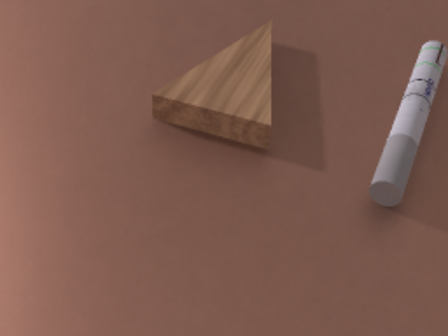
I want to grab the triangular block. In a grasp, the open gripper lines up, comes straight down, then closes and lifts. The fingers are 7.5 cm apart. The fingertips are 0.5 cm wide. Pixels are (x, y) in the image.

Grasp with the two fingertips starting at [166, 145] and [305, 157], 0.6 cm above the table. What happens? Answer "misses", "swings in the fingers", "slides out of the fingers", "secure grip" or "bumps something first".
misses
